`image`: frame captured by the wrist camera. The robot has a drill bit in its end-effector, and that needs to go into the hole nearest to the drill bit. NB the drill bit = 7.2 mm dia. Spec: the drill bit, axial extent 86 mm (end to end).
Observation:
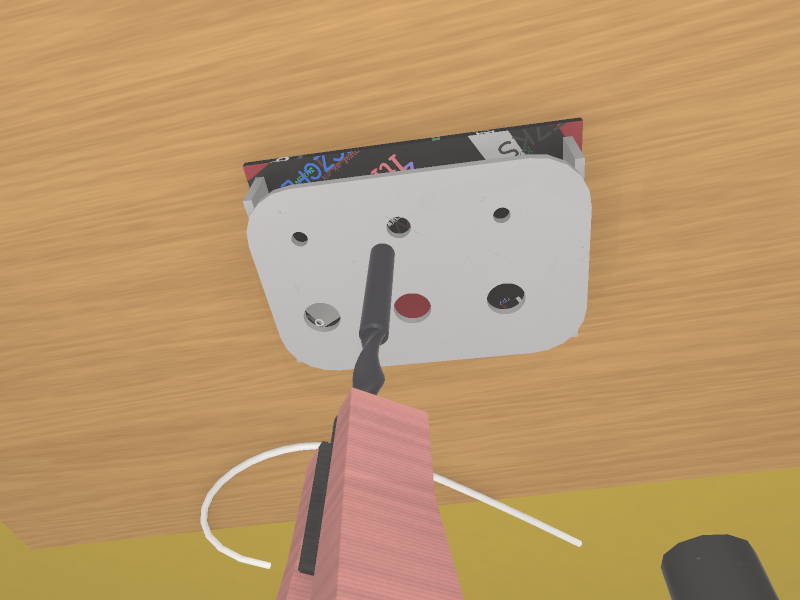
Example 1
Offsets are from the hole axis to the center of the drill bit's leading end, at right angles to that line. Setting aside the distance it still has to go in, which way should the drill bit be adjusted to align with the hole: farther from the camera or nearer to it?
Farther
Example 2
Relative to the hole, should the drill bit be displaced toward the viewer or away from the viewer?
Away from the viewer
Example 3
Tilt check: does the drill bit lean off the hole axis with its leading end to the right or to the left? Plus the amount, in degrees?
0°
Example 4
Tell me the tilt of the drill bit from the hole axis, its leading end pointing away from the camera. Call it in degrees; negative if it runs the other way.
0
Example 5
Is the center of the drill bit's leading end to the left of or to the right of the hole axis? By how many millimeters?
left, 4 mm
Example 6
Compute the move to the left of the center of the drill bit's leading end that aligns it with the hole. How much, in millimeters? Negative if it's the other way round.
-4
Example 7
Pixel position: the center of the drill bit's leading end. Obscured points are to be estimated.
(382, 252)
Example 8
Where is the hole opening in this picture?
(398, 227)
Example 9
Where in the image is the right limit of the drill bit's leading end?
(392, 253)
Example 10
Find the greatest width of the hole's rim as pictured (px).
24 px
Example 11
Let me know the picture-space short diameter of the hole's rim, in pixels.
21 px
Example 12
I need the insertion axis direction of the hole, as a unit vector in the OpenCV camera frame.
[0.03, -0.59, 0.81]
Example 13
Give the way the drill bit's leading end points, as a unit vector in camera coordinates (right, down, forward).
[0.04, -0.58, 0.81]
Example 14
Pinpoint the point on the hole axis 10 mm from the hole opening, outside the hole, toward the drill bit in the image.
(397, 243)
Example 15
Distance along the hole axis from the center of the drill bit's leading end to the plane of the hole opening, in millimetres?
23 mm
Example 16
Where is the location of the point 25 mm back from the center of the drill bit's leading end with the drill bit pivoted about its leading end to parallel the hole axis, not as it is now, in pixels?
(377, 303)
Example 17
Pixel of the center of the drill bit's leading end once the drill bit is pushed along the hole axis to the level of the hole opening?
(386, 215)
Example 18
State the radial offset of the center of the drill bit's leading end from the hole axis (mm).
6 mm
